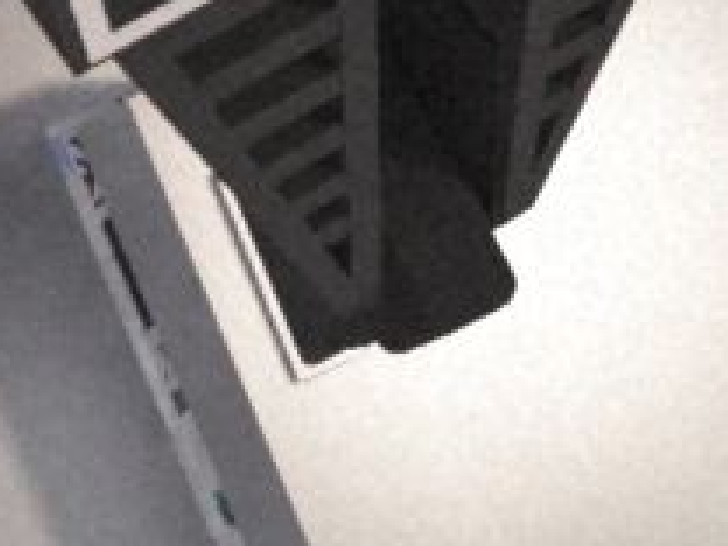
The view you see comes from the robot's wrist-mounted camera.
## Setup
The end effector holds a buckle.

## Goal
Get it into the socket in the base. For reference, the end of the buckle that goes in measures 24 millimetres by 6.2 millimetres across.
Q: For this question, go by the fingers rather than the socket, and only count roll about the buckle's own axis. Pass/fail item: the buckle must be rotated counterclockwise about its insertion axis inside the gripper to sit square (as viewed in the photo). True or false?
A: True

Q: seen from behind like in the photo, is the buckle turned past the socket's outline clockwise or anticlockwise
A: anticlockwise

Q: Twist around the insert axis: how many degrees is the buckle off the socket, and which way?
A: 2°, counterclockwise

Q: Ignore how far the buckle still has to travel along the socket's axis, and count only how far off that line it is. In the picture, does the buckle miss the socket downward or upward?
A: It misses upward in the picture.

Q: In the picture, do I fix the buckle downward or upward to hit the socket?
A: Fix it downward in the picture.

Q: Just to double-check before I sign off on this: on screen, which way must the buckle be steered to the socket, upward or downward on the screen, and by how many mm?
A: Downward, 1.4 mm

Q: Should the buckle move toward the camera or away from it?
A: away

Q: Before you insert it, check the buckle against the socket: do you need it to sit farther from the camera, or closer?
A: Farther

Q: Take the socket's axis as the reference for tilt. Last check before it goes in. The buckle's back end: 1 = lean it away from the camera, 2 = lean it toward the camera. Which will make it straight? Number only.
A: 1

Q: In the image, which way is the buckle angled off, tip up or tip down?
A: Tip down
